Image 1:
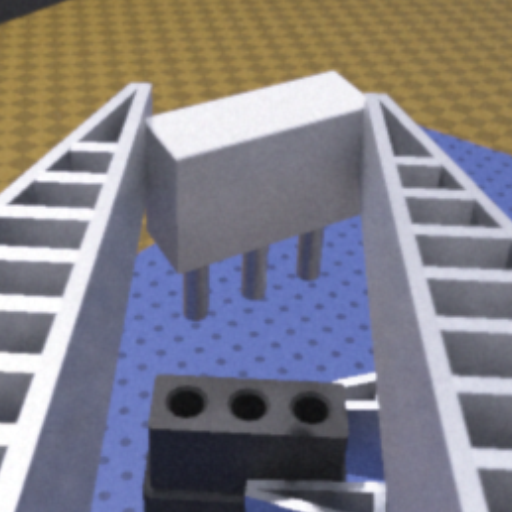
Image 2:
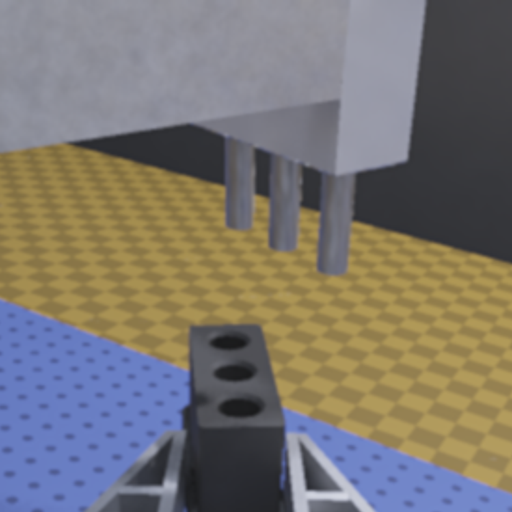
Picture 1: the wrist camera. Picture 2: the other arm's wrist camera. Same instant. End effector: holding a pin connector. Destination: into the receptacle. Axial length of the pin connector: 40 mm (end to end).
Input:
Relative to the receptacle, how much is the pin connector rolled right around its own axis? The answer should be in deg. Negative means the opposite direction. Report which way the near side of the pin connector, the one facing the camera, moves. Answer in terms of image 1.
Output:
30
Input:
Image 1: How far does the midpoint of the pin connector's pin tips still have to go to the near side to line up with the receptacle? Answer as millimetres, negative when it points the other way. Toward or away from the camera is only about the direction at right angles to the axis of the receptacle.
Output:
7.3
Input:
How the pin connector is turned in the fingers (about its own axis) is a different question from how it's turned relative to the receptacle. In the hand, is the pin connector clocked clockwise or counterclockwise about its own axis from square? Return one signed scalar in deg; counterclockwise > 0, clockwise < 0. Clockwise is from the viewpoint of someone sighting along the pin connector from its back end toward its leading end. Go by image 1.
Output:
30
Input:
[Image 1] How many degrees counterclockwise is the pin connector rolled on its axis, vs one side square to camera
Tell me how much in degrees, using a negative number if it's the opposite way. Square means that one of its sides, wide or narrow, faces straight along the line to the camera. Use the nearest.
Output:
31
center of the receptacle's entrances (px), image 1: (248, 404)
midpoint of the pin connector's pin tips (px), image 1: (253, 292)
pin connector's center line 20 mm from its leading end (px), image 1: (257, 206)
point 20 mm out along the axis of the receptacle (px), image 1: (252, 327)
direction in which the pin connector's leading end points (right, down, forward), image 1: [-0.02, 0.84, 0.53]
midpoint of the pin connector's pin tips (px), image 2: (282, 246)
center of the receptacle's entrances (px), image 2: (233, 370)
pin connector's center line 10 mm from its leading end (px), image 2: (285, 182)
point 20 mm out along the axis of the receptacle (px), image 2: (237, 258)
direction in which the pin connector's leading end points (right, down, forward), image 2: [-0.01, 0.83, 0.55]
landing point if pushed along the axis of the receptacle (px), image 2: (275, 369)
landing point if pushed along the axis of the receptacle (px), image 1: (249, 376)
